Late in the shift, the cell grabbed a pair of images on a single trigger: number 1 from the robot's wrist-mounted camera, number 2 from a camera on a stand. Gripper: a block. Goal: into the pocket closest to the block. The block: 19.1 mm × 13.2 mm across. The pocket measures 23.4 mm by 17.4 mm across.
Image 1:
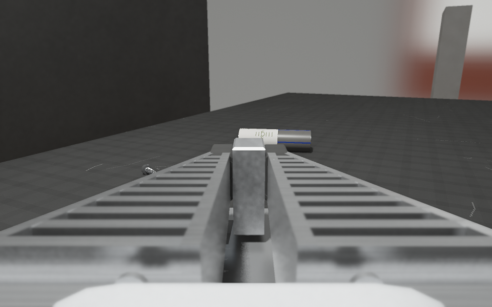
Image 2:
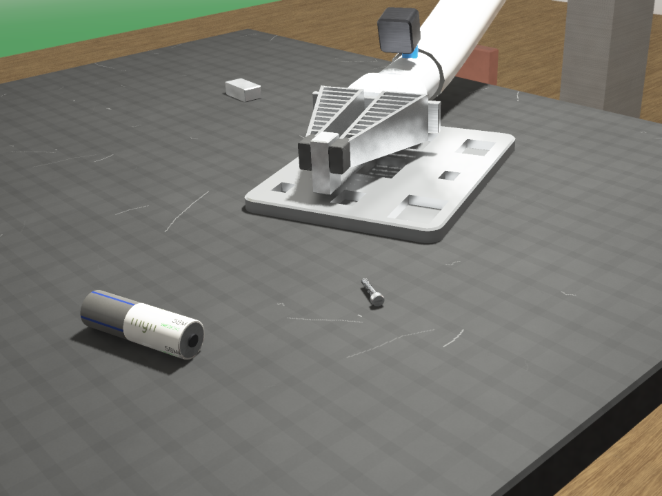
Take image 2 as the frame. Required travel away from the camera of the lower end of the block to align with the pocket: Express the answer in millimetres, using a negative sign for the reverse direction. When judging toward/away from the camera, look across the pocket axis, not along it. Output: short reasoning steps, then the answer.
Image 2: tip at (327, 189), pocket at (348, 197)
Image 1: tip at (248, 226), pocket at (212, 230)
Let g be the gap along the axis, d the offset away from image 2's camera, and s the offset to the right in image 2
s ≈ -14.6 mm
In image 2 it looks 6.6 mm out along the axis: 0.91 g + 0.4 d + 0.01 s = 6.6
In image 1 it looks 1.3 mm out along the axis: 0.89 g - 0.44 d - 0.14 s = 1.3
Solving: g = 3.5 mm, d = 8.8 mm
Final answer: -8.8
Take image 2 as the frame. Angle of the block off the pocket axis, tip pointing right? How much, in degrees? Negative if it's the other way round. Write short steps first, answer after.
Tip at (327, 189)
30 mm back along its center line: (325, 149)
If it were straight, that would be at (325, 149)
The difference has a component of 0.0 px left
At about 1.44 px/mm, that's 0.0 / 1.44 = 0.0 mm
Its top leans asin(0.0 / 30) = 0° that way
Final answer: 0
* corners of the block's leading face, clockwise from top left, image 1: (236, 217), (260, 217), (262, 235), (235, 235)
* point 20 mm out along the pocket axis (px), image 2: (347, 171)
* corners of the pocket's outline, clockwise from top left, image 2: (329, 202), (344, 189), (366, 193), (352, 206)
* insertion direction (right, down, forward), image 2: [0.04, 0.89, 0.45]
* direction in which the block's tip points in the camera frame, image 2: [0.04, 0.89, 0.45]
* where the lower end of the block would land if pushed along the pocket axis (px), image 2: (327, 193)
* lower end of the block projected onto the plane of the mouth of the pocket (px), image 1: (248, 232)
